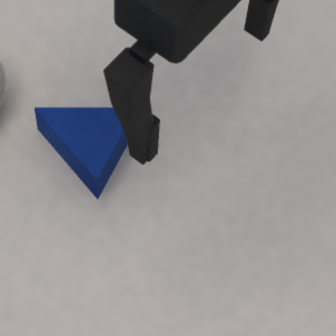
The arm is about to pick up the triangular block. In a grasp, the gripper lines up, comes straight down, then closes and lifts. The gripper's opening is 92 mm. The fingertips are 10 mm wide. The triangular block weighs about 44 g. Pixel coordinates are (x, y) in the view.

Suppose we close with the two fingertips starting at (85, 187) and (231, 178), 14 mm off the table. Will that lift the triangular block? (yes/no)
no
